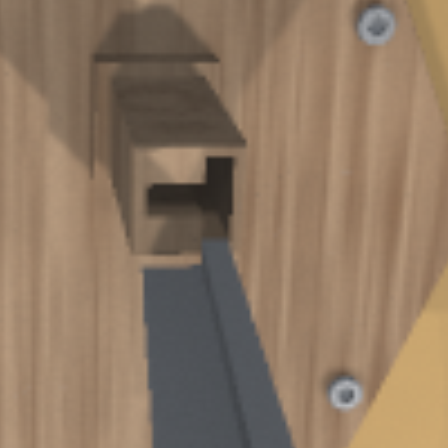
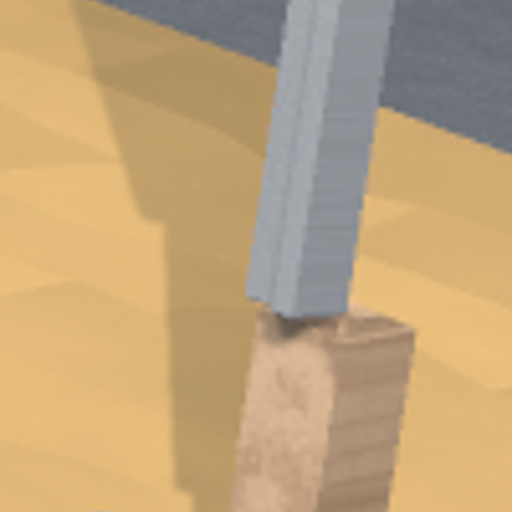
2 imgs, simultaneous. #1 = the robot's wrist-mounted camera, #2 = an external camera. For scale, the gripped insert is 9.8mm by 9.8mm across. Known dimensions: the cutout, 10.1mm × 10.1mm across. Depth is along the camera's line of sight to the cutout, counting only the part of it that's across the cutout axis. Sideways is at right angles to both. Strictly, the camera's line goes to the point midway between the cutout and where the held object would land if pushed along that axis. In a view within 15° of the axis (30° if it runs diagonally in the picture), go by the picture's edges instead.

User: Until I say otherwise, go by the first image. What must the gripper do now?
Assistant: Tilt the gripped insert's rear end 2 deg to the right and 6 deg further from the camera, pivoting on its leading end. Move the gripped insert 3.8 mm to the right and 8.1 mm nearer to the camera. Then guide it straight in.
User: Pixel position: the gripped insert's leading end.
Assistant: x=184, y=280
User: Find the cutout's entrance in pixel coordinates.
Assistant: x=188, y=201
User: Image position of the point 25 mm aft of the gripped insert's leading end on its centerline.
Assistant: x=195, y=343
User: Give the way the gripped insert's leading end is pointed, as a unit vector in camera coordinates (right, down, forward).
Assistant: [0.05, -0.33, 0.94]
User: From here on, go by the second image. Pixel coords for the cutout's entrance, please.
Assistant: x=338, y=316
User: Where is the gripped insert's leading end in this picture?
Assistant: x=286, y=308
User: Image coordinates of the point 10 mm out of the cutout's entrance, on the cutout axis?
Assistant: x=351, y=235
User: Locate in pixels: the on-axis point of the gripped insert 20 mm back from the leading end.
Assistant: x=311, y=139
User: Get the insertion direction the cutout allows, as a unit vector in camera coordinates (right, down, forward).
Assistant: [-0.12, 0.96, 0.25]
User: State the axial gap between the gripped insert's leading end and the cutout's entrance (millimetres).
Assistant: 2.0 mm
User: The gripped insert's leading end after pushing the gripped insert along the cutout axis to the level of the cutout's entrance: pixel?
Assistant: x=284, y=324
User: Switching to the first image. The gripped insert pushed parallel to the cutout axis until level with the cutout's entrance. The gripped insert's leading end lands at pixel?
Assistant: x=182, y=274
